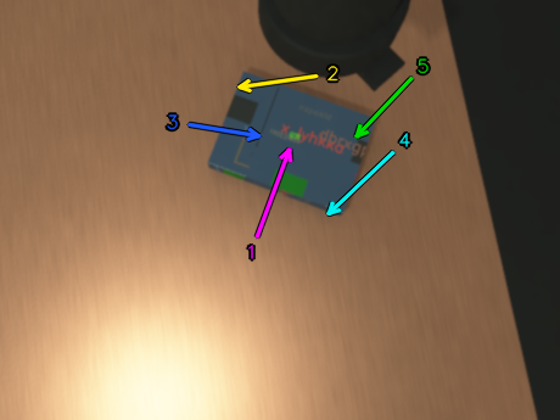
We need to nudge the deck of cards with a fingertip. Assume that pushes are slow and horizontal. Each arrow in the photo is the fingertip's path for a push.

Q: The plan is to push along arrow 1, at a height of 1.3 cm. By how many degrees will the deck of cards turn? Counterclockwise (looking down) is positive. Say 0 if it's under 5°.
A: 0
